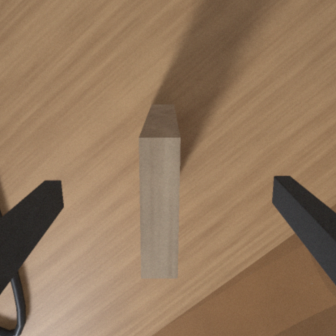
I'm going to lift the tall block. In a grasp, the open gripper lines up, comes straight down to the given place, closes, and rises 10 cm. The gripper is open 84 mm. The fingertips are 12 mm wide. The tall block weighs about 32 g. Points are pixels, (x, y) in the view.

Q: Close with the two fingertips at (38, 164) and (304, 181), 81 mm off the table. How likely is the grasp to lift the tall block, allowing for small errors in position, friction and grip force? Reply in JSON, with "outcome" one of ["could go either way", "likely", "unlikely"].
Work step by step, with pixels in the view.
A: Way in: clear.
Between the pads: nothing. They close 4 mm short of it.
Answer: {"outcome": "unlikely"}
